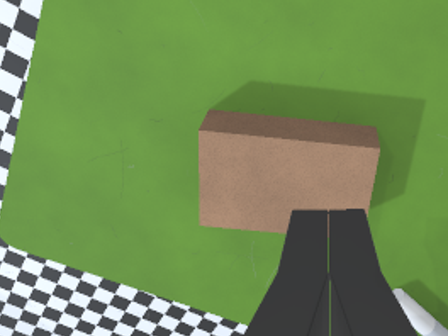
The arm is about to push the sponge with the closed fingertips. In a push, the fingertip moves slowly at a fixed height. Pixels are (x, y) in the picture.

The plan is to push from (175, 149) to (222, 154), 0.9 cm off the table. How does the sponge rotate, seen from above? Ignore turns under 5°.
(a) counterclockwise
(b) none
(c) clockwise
b
